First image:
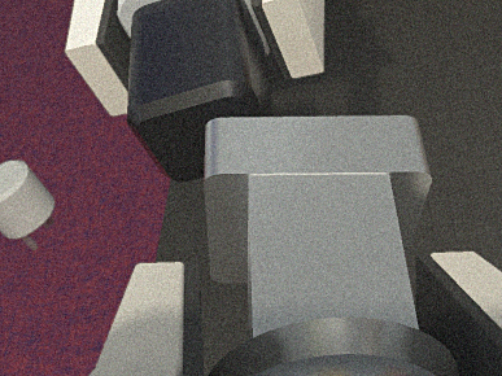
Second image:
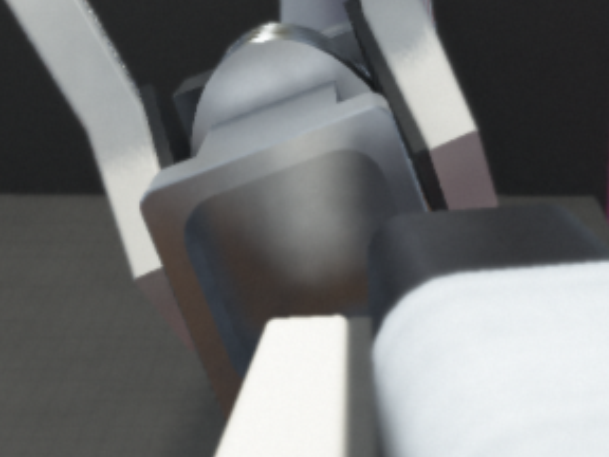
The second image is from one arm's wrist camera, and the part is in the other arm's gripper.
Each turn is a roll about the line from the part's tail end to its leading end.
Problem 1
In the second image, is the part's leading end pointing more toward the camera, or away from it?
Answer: toward

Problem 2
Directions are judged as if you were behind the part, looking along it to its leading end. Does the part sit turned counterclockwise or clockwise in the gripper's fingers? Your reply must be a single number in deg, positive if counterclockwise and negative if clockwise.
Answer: 2

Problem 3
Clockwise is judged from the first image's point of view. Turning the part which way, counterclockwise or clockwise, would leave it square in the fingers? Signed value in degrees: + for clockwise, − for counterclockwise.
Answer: 2
